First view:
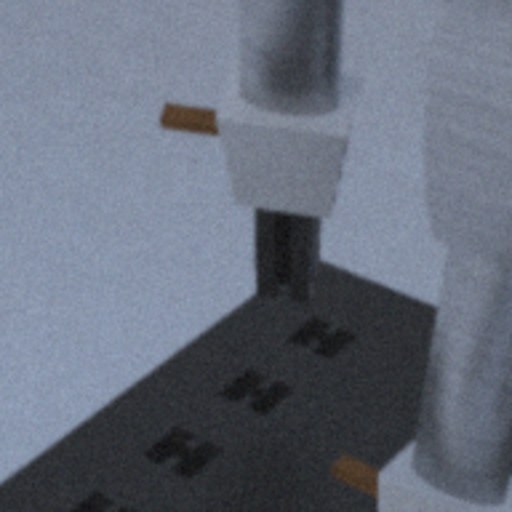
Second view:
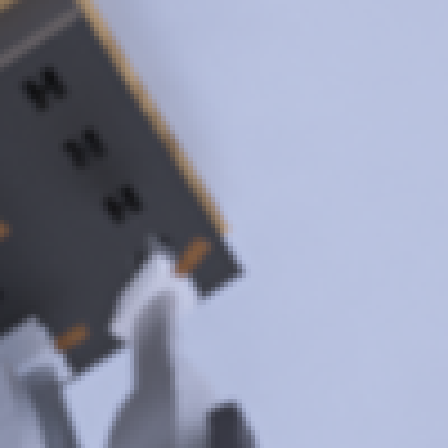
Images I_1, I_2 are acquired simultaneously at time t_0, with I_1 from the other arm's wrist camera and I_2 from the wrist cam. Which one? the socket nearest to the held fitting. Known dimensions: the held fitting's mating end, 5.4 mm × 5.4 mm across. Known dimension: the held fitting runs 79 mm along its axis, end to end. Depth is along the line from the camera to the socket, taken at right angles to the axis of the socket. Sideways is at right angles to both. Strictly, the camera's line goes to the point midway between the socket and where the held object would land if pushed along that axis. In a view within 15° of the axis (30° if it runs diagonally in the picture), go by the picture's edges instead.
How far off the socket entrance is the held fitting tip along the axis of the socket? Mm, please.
11.5 mm
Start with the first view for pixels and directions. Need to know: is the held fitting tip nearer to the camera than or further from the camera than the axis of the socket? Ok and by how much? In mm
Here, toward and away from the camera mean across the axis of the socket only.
Further, 3.6 mm
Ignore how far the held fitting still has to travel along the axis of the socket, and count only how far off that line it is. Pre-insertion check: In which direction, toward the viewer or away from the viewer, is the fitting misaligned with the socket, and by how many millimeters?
Away from the viewer, 3.6 mm
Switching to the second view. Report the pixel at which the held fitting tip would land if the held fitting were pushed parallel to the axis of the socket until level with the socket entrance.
(134, 222)
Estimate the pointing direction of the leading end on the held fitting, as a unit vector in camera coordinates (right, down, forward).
[0.00, -0.35, 0.94]
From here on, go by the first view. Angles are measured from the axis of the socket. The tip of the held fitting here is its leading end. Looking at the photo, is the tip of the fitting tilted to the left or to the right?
To the right.
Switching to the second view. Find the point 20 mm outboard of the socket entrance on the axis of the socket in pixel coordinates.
(154, 265)
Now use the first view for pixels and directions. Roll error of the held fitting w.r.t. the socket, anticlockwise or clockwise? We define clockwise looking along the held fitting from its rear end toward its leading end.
Anticlockwise
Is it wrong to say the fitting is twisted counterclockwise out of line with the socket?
No
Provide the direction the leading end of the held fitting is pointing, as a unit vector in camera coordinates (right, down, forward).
[0.03, 0.54, 0.84]
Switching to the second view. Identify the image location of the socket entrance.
(123, 204)
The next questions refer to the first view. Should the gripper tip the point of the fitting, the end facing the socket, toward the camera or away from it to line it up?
Toward the camera
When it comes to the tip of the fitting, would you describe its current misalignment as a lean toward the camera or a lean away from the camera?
Away
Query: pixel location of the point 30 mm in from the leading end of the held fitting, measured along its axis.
(289, 50)
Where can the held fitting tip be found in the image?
(287, 280)
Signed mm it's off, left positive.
-2.2 mm
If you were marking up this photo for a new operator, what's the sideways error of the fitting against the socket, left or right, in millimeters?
Right, 2.2 mm
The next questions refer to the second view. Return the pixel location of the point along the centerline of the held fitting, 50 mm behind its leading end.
(158, 395)
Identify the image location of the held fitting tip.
(152, 256)
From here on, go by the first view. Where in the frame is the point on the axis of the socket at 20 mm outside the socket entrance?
(270, 223)
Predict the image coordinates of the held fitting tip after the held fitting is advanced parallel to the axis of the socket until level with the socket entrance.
(279, 373)
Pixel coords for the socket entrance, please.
(256, 391)
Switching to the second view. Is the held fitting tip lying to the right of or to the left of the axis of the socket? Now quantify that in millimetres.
Right, 0.4 mm
